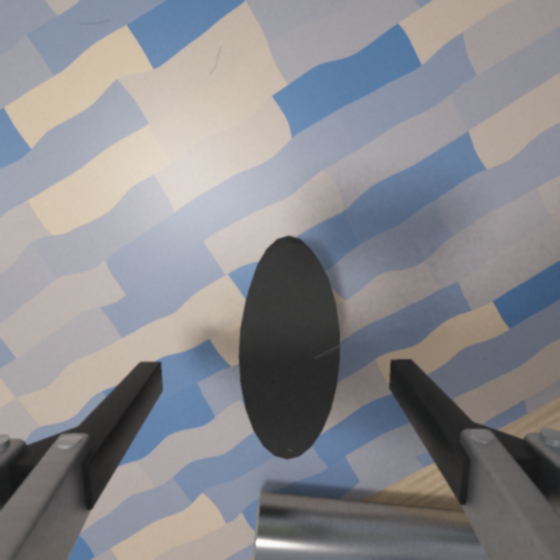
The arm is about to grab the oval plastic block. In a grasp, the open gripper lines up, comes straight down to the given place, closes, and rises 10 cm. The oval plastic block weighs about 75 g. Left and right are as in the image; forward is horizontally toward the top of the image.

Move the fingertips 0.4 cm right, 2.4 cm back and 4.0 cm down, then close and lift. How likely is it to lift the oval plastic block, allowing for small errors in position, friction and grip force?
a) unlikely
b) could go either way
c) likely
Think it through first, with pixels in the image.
Open fingertips: (199, 387) and (369, 385)
Their height above the table: 1.1 cm
Way in: clear.
The fingers overlap it by 2.0 cm from their tips.
Width at the pads: 3.4 cm
Once gripped, the pads press on it about 10° from head-on.
Weight: about 75 g
Center of mass: (288, 343), 2.2 cm horizontally from the middle of where it's gripped
The pads can hold that.
Answer: c

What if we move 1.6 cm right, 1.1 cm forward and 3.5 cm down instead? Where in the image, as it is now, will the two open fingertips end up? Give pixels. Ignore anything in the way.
(223, 314) and (405, 312)

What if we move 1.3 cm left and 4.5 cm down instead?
(160, 332) and (331, 331)
